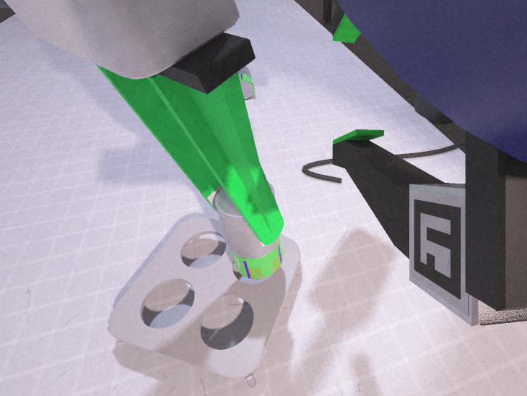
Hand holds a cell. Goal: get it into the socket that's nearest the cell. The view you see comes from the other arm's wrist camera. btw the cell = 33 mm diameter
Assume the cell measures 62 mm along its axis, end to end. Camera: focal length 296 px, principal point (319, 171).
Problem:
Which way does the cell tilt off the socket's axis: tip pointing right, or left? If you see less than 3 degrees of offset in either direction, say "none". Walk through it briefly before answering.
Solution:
Tip at (259, 257)
20 mm back along its center line: (255, 240)
If it were straight, that would be at (256, 240)
The difference has a component of 0.7 px left
At about 1.59 px/mm, that's 0.7 / 1.59 = 0.4 mm
Its rear end leans asin(0.4 / 20) = 1° that way, so its tip points right
Answer: none
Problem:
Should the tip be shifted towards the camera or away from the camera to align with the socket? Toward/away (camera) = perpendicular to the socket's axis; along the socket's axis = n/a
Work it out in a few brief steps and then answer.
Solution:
Tip at (259, 257), socket at (255, 262)
Gap along the axis ≈ 19.4 mm
Pushed straight in, it lands at (262, 272)
Its miss has a component of 11.4 px towards the camera
Scale that way ≈ 1.17 px/mm
Offset = 11.4 / 1.17 = 9.7 mm
Answer: Away
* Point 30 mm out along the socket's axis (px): (250, 238)
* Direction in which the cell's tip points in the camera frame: [0.01, 0.76, 0.65]
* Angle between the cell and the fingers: 13 degrees
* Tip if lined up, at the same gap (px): (252, 247)
